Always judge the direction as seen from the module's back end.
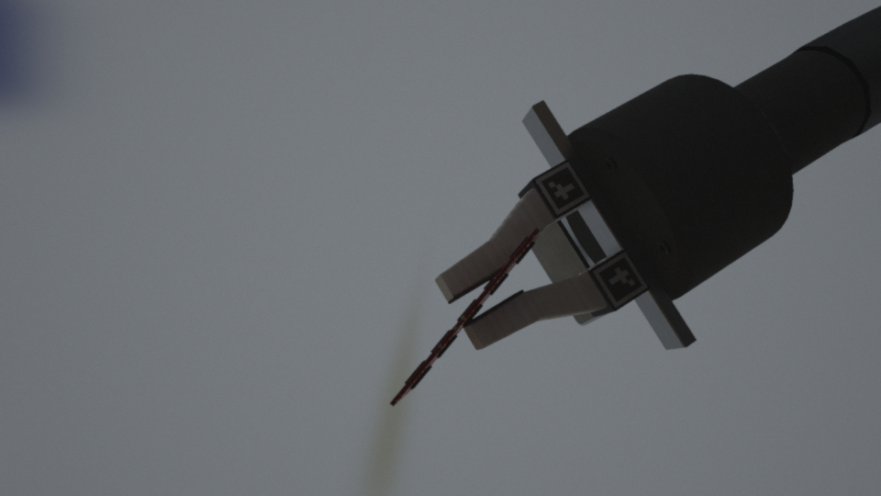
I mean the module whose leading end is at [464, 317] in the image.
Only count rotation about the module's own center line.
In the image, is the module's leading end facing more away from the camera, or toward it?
toward
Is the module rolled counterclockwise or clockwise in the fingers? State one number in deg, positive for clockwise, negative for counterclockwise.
19.0
